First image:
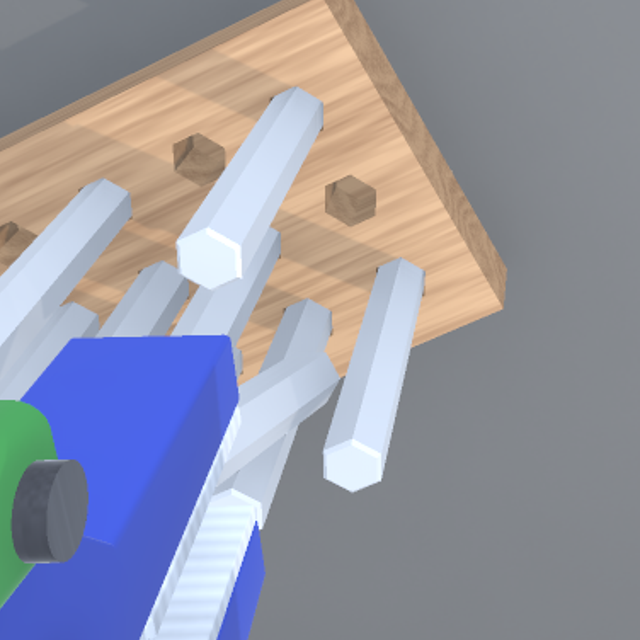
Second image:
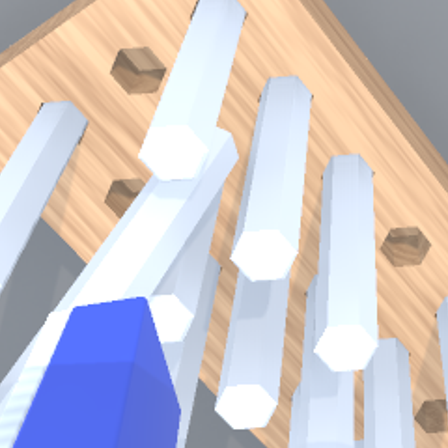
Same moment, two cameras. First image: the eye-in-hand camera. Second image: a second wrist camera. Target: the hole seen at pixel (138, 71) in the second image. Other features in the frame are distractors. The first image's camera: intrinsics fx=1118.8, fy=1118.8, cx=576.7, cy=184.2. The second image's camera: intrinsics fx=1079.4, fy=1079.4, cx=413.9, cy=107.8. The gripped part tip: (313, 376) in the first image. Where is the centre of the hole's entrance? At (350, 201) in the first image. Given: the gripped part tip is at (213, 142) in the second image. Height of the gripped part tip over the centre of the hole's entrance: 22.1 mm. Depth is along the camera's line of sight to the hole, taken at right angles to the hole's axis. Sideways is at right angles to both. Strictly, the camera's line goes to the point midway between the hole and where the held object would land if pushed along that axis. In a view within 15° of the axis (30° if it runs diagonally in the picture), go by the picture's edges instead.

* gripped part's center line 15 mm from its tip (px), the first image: (260, 411)
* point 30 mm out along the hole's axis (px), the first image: (302, 321)
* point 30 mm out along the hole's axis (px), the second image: (87, 180)
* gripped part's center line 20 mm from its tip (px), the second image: (131, 262)
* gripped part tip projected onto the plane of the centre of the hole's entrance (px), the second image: (232, 67)
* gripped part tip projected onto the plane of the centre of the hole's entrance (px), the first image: (345, 283)
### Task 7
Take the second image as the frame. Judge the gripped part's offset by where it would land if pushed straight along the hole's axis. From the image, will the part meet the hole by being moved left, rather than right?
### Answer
Yes
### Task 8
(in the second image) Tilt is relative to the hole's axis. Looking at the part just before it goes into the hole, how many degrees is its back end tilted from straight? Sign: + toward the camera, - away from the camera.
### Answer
-18°
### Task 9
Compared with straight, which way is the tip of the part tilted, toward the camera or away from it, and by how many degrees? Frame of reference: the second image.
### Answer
Toward the camera, 18°
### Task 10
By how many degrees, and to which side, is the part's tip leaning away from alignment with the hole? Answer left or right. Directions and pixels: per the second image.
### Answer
12 degrees, right
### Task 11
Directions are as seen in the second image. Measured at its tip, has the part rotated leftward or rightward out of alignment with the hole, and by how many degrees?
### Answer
Rightward, 12°
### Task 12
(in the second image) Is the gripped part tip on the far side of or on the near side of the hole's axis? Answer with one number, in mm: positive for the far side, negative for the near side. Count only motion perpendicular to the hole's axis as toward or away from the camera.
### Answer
-5.0
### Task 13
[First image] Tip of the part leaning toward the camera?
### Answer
No
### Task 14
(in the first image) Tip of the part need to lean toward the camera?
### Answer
Yes
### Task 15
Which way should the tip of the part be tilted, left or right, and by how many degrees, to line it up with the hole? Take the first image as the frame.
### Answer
Left, 15 degrees
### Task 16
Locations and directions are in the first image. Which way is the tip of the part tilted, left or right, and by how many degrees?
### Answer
Right, 15 degrees
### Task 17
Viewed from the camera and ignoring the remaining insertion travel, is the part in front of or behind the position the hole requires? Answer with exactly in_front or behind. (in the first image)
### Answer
behind
